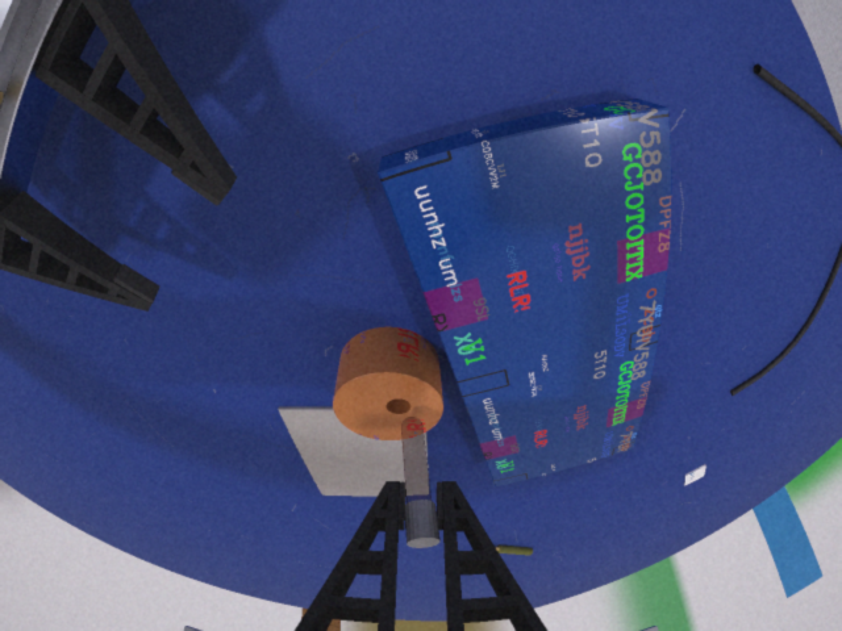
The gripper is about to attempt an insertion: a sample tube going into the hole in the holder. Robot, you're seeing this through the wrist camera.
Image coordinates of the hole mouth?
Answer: [398, 406]

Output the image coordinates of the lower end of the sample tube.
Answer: [411, 419]

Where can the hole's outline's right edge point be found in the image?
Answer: [410, 406]

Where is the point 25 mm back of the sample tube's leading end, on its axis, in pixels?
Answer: [416, 474]

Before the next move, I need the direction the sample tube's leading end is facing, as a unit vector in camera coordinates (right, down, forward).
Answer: [-0.09, -0.59, 0.80]

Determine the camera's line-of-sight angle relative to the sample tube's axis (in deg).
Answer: 52

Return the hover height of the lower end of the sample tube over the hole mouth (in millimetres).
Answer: 6.3

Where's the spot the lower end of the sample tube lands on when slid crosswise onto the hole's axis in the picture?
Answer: [398, 419]

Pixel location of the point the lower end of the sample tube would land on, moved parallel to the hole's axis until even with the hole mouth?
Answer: [411, 406]

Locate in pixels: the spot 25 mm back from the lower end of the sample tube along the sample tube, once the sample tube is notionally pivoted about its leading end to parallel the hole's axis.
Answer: [412, 475]

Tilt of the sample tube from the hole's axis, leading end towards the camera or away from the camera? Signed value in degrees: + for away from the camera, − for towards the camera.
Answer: +1

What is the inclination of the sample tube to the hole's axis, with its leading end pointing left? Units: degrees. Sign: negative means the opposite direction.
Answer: +3

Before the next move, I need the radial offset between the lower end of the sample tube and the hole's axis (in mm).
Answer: 5.0
